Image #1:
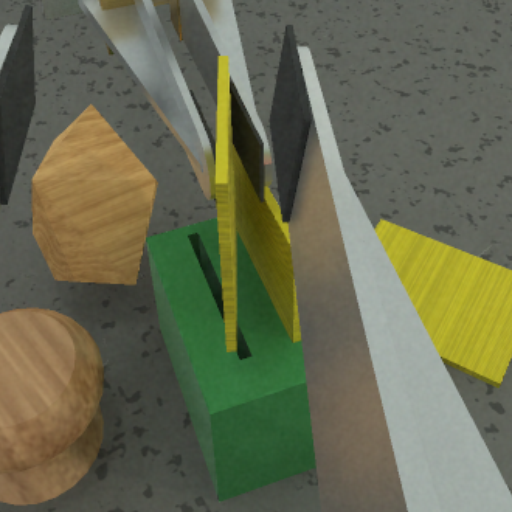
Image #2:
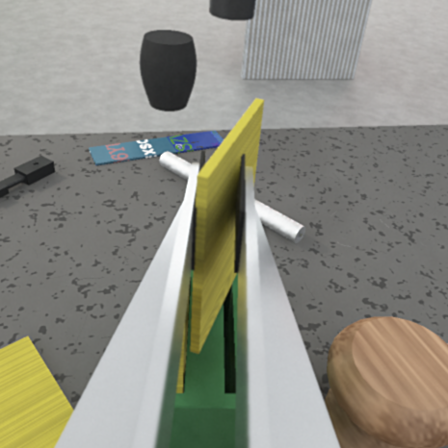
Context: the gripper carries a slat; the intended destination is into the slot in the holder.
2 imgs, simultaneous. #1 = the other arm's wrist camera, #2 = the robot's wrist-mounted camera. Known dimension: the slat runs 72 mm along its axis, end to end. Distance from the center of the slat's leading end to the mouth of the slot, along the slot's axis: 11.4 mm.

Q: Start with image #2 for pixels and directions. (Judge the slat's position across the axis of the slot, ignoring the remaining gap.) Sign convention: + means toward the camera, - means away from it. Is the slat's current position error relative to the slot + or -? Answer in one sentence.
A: The error is -.
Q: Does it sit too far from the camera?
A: Yes.
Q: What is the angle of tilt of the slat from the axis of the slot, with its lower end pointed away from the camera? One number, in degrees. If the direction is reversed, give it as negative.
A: 0
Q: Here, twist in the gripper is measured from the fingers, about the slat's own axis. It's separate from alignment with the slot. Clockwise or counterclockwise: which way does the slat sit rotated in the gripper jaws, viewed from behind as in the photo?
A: Clockwise
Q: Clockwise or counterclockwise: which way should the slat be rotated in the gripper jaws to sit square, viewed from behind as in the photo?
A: Counterclockwise
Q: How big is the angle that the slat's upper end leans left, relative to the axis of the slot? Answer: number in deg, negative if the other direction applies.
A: 0
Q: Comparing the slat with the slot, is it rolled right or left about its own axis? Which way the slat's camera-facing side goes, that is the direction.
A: Left
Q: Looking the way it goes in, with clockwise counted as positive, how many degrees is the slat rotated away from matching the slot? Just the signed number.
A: +20
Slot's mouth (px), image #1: (217, 291)
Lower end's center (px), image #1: (231, 279)
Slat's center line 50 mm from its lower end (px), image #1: (225, 171)
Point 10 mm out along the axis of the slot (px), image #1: (215, 272)
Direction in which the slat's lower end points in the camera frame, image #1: [0.07, 0.78, 0.62]
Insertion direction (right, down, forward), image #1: [0.07, 0.78, 0.62]
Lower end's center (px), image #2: (221, 297)
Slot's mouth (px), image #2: (228, 328)
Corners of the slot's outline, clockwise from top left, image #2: (222, 277), (232, 278), (236, 393), (224, 393)
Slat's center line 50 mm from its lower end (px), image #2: (230, 192)
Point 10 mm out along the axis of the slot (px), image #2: (230, 311)
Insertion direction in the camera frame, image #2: [-0.09, 0.81, 0.58]
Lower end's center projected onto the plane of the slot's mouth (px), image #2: (219, 317)
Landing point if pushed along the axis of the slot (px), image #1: (233, 301)
